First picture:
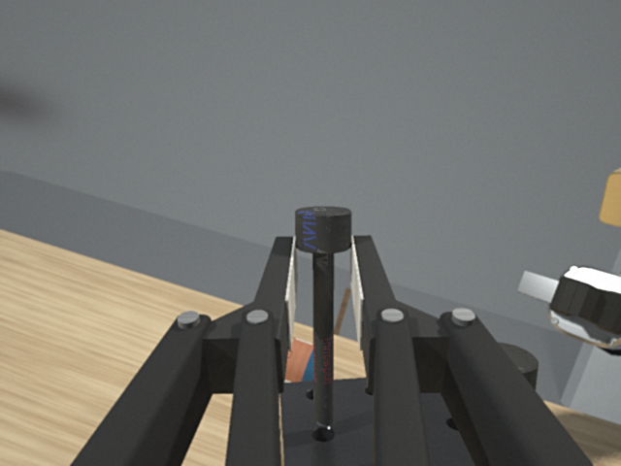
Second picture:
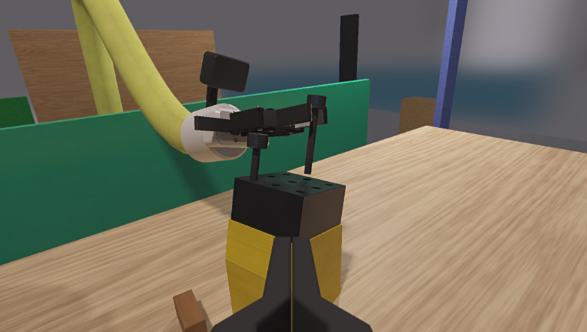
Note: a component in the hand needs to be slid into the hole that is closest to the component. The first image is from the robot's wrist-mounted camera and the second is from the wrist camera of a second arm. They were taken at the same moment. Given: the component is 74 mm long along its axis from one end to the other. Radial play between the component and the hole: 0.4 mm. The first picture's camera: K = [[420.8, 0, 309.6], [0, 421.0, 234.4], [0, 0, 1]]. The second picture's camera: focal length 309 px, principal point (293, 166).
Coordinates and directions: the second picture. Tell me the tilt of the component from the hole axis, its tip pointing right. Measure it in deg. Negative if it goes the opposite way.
0
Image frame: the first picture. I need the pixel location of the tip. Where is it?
(323, 420)
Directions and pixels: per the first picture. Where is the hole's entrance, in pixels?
(323, 433)
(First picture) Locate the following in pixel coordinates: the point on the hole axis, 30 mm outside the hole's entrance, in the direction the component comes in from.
(323, 354)
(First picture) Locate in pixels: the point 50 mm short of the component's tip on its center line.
(323, 282)
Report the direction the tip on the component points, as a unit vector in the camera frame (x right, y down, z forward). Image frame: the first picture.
[0.01, 0.98, 0.20]
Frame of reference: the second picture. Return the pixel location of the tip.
(307, 173)
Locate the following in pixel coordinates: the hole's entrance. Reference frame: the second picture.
(306, 179)
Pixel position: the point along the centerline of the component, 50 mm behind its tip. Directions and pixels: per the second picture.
(313, 121)
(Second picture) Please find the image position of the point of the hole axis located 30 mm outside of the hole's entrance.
(310, 148)
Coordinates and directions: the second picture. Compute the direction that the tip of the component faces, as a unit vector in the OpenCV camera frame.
[-0.11, 0.98, 0.15]
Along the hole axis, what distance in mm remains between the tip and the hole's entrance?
5.3 mm
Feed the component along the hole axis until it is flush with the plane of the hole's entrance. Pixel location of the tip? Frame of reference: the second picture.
(306, 179)
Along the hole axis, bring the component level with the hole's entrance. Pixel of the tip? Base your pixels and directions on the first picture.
(323, 433)
